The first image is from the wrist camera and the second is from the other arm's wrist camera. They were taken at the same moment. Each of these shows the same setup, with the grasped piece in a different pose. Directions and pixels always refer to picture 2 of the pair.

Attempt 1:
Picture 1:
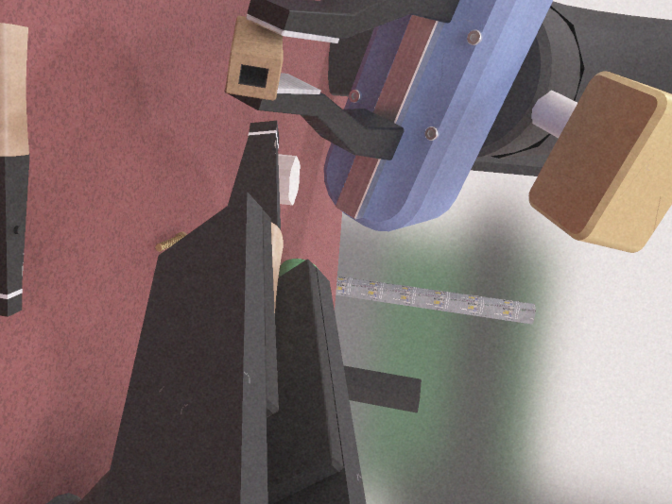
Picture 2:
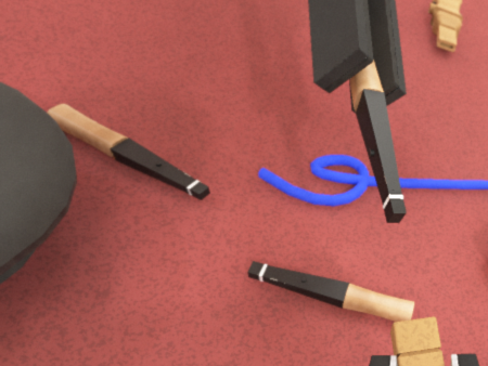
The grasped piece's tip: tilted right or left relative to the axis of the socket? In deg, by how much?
4° right
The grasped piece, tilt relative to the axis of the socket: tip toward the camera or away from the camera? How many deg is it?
1° toward
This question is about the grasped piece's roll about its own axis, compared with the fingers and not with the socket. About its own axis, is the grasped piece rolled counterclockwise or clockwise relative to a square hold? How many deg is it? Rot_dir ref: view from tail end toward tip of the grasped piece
31° clockwise
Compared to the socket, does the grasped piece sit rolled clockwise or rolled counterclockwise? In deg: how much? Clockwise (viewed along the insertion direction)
17° counterclockwise
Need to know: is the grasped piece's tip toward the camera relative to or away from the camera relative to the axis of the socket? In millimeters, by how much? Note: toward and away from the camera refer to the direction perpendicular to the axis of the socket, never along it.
3.3 mm toward

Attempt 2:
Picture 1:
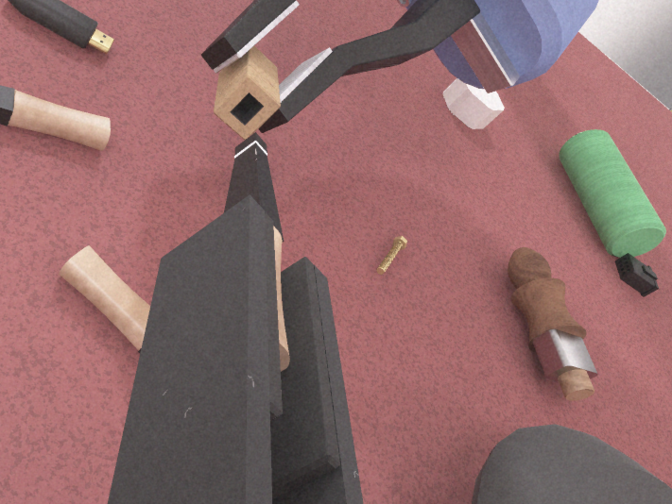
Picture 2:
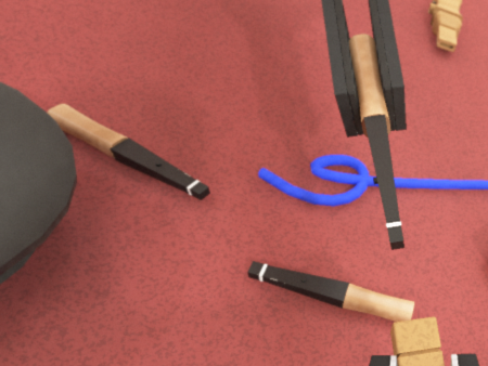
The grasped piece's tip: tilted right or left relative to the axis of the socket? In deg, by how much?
1° right
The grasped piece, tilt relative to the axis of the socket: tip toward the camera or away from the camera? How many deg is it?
0°
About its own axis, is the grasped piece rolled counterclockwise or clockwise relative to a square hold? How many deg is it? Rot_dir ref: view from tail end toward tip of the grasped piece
0°
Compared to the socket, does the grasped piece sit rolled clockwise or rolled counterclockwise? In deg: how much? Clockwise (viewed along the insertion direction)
8° clockwise
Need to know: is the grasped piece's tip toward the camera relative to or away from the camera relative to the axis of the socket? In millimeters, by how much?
1.1 mm toward

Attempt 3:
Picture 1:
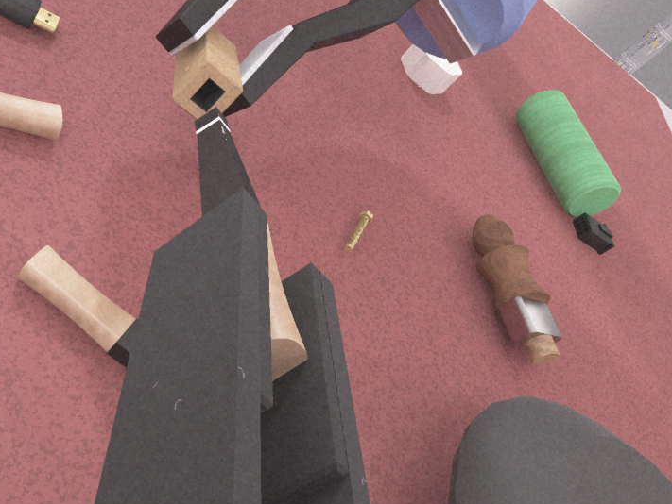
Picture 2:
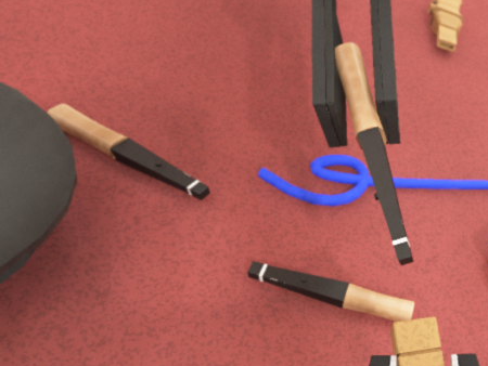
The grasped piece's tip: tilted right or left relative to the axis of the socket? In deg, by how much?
6° right
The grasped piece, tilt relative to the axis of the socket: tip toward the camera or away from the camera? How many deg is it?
2° away
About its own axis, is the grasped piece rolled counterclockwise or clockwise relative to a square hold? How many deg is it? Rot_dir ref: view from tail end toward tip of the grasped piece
6° clockwise
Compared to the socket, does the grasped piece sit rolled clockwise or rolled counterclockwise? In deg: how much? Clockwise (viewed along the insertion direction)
14° clockwise
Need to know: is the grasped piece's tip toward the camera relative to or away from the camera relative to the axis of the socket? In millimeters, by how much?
1.4 mm toward
